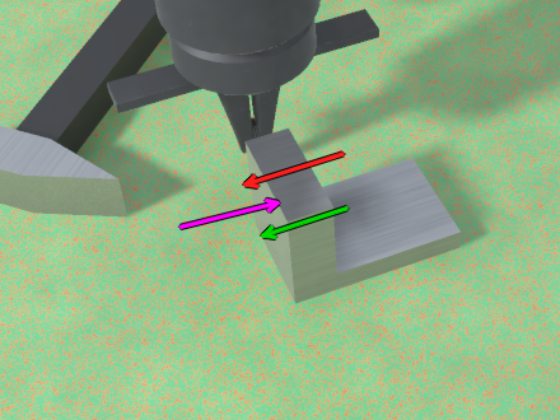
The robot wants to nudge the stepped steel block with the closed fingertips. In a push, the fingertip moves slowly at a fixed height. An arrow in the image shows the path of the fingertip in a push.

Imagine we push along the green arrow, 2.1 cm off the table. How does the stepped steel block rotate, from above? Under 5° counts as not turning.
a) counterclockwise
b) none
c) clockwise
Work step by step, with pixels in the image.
The push goes from (346, 208) to (263, 235).
In the image, it goes mostly left.
The center of mass is at (324, 218).
The push's line passes through the center of mass.
Pushing left, through the center of mass, slides it with almost no turn.
Answer: b
